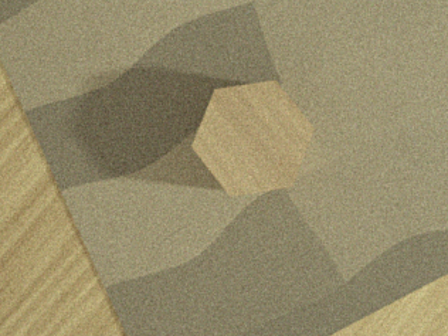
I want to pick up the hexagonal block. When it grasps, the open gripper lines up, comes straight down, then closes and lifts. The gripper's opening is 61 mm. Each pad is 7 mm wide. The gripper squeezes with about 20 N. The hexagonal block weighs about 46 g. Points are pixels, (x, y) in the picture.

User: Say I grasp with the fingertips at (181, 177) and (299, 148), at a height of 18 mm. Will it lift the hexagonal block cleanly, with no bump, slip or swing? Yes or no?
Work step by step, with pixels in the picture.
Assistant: Way in: a finger hits the hexagonal block at (303, 154).
Answer: No
